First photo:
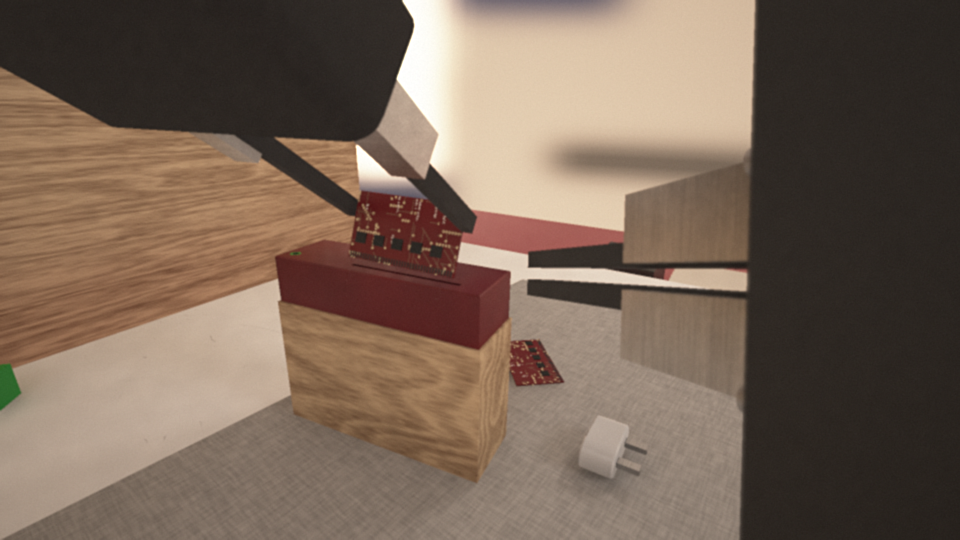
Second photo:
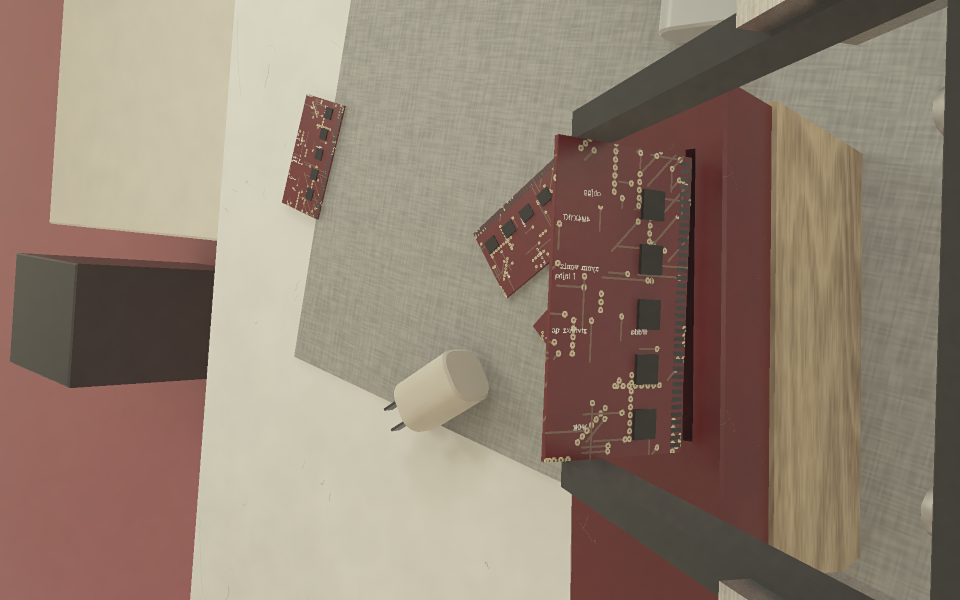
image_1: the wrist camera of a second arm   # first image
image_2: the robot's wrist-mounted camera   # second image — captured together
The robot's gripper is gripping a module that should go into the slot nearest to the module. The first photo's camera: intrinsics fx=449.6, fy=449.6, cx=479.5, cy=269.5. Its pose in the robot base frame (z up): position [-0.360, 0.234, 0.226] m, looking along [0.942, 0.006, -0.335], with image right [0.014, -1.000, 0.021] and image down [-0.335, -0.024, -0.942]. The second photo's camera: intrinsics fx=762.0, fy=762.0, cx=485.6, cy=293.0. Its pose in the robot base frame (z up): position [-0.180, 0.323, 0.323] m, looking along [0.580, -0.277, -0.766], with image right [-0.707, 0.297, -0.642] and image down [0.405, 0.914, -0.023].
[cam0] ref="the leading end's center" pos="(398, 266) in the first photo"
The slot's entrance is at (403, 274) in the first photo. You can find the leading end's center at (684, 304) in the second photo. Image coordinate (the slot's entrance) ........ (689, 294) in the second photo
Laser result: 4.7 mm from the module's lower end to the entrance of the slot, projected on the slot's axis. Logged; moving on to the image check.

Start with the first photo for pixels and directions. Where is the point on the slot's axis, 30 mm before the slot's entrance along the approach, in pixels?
(401, 226)
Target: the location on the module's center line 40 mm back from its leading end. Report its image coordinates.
(410, 202)
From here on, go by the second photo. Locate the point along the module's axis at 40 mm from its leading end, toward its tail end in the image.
(561, 298)
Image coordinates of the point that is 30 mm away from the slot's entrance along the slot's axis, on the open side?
(634, 291)
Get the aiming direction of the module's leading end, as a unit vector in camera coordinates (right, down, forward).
[0.87, 0.04, 0.49]
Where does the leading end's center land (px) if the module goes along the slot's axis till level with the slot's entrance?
(692, 304)
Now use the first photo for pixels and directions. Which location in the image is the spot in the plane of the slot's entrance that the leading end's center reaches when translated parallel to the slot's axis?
(398, 273)
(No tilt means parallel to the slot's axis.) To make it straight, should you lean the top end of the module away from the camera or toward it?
toward
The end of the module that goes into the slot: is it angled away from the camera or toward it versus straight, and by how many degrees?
Toward the camera, 16.2°
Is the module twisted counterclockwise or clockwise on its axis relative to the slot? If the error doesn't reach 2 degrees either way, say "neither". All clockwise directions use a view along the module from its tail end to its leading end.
neither
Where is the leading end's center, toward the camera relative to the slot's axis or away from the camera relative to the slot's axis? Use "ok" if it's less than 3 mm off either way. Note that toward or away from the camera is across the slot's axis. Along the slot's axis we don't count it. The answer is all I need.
ok
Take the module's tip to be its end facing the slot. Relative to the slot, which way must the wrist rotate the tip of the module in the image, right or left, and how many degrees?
Right, 12.6 degrees
